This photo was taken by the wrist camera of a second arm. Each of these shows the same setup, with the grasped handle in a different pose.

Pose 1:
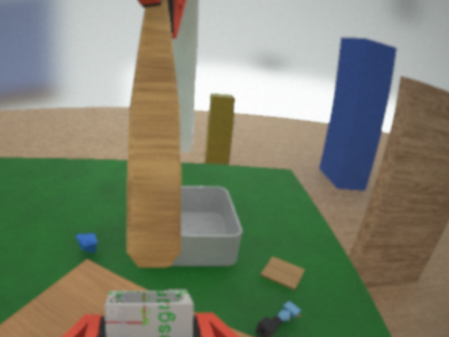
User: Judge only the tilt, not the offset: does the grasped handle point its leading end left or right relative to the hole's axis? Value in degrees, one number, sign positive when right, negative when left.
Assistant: 0
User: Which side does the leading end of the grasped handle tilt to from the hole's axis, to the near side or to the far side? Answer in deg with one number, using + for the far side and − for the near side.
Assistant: -3
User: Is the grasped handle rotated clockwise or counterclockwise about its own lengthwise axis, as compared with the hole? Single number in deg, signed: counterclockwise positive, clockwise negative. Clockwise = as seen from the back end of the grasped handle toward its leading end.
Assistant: +4

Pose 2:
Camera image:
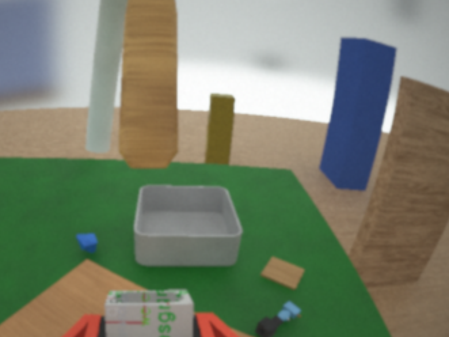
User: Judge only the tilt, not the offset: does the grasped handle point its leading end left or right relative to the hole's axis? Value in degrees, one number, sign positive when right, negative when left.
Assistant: 0
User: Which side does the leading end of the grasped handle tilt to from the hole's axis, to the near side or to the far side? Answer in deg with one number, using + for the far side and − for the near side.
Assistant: 0
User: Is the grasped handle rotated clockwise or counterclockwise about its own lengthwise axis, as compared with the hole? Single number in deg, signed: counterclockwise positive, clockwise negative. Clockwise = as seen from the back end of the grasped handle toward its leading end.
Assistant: 0
